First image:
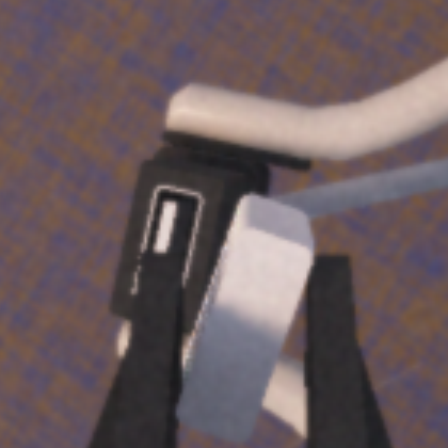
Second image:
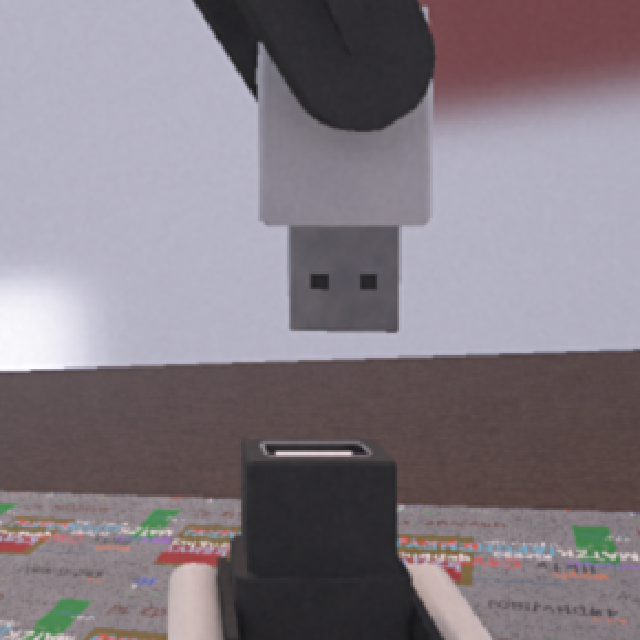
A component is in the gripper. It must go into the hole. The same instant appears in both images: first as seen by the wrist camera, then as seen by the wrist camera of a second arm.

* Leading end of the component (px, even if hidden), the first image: (246, 272)
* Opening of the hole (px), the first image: (168, 245)
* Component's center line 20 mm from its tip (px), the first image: (245, 304)
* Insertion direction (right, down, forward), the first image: [0.11, 0.13, 0.99]
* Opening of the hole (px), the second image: (314, 449)
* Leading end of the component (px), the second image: (342, 326)
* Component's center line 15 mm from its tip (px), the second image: (342, 194)
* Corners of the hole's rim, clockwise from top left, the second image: (262, 443), (360, 443), (369, 455), (267, 455)
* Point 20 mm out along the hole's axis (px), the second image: (313, 290)
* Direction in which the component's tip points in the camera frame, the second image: [0.02, 0.99, 0.10]
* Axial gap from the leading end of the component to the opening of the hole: 17 mm
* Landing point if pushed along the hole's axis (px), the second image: (344, 480)
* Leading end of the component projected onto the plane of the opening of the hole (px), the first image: (270, 258)
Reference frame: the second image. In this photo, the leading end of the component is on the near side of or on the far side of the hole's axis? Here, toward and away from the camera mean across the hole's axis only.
Near side
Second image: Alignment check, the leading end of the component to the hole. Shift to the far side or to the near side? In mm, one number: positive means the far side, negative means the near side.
+12
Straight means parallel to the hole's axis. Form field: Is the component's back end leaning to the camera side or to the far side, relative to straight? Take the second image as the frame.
The back end leans 10° to the camera side.
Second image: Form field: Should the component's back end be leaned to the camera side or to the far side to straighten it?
The back end should be leaned 10° to the far side.
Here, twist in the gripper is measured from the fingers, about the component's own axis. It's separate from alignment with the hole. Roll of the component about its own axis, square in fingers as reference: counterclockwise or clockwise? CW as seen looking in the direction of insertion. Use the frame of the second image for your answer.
Clockwise
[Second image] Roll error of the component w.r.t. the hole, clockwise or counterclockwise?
Clockwise
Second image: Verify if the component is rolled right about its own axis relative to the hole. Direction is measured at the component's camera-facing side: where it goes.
No
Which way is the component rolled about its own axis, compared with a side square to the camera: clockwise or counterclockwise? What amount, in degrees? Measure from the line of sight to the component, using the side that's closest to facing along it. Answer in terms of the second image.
4° counterclockwise
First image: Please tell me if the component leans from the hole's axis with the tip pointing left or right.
Left
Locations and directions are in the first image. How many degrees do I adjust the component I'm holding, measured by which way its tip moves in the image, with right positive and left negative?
9°
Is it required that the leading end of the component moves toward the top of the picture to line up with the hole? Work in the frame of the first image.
Yes
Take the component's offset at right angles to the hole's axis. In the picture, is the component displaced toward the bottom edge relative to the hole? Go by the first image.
Yes
